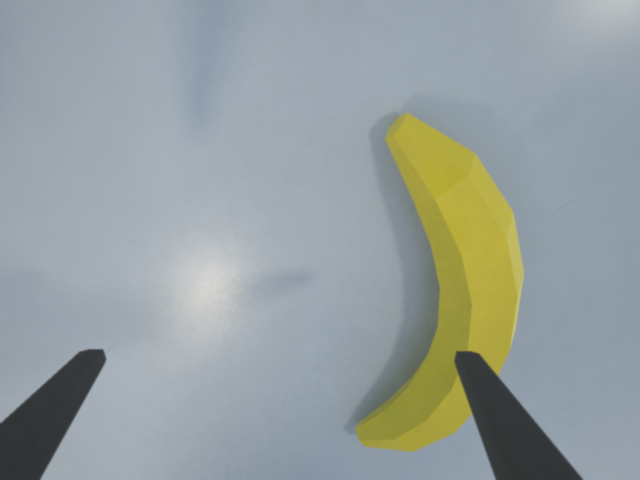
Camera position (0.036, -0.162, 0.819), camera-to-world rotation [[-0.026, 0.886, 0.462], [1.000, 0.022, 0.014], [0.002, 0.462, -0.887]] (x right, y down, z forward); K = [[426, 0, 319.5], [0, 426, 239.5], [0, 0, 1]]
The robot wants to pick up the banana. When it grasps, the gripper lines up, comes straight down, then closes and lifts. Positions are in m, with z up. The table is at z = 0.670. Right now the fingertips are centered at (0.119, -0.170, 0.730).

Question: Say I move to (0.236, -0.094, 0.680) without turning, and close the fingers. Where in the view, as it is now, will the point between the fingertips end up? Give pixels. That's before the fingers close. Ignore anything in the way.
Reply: (443, 465)

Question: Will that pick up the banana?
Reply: No
